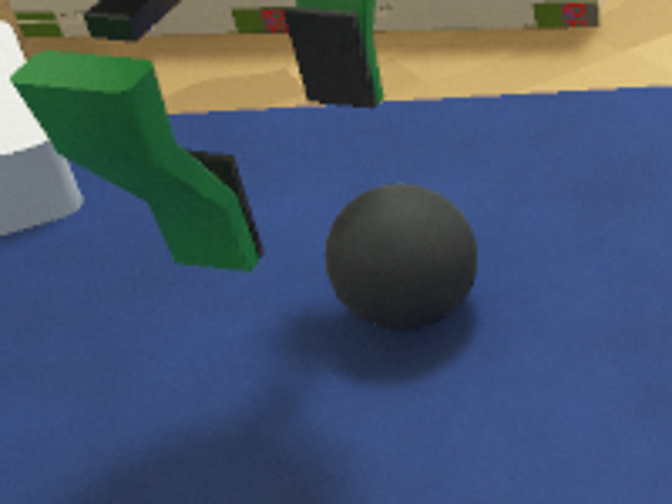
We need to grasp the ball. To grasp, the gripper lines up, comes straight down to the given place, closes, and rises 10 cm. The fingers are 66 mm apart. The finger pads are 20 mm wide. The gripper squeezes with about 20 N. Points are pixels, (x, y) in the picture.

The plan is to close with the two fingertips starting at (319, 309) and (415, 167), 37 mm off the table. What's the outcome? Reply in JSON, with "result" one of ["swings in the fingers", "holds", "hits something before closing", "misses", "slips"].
{"result": "slips"}
